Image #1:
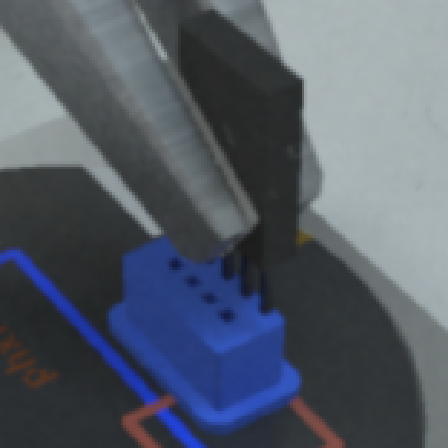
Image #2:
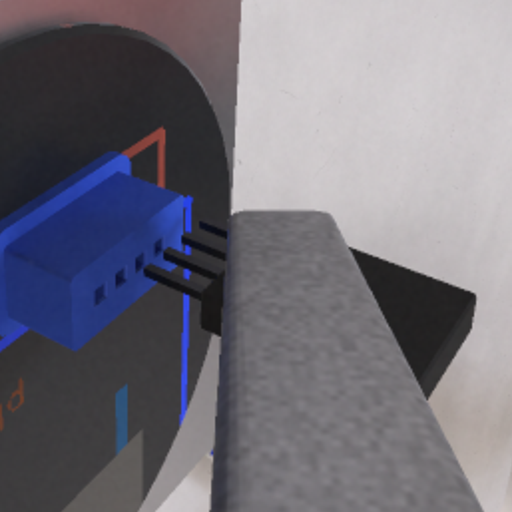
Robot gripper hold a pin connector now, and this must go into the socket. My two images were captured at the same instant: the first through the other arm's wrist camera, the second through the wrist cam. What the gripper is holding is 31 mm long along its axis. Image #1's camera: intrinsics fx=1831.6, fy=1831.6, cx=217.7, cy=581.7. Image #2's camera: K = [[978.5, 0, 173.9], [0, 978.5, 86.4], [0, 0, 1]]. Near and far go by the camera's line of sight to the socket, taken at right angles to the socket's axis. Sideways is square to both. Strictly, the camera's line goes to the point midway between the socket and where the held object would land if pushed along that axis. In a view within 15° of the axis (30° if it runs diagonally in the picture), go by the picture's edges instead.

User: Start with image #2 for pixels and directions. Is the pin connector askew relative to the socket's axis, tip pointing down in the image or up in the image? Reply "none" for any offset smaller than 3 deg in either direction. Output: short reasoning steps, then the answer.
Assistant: Tip at (175, 245)
30 mm back along its center line: (440, 353)
If it were straight, that would be at (440, 353)
The difference has a component of 0.0 px up in the image
At about 10.86 px/mm, that's 0.0 / 10.86 = 0.0 mm
Its back end leans asin(0.0 / 30) = 0° that way
=> none
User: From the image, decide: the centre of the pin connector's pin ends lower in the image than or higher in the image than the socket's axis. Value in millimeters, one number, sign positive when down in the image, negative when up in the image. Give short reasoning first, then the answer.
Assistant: Tip at (175, 245), socket at (131, 269)
Gap along the axis ≈ 2.7 mm
Pushed straight in, it lands at (155, 236)
Its miss has a component of 39.2 px up in the image
Scale that way ≈ 9.31 px/mm
Offset = 39.2 / 9.31 = 4.2 mm
=> -4.2
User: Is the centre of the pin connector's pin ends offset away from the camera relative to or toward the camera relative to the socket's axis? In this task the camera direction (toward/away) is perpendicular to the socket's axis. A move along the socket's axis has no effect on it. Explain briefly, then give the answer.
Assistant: Image #2: tip at (175, 245), socket at (131, 269)
Image #1: tip at (237, 286), socket at (202, 288)
Let g be the gap along the axis, d the offset away from image #2's camera, and s the offset downward in image #2
s ≈ -4.2 mm
In image #2 it looks 3.3 mm out along the axis: 0.87 g + 0.49 d + 0.01 s = 3.3
In image #1 it looks 0.3 mm out along the axis: 0.75 g - 0.66 d + 0.08 s = 0.3
Solving: g = 2.7 mm, d = 2.1 mm
=> away
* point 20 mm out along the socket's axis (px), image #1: (201, 143)
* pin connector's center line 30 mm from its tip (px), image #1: (240, 54)
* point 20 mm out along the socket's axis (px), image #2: (296, 341)
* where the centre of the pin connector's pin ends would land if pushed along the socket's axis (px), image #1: (237, 304)
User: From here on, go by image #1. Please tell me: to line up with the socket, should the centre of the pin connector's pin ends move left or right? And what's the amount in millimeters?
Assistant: left, 3.9 mm
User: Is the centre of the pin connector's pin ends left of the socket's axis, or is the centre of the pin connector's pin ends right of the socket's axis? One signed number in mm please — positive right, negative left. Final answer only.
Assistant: 3.9
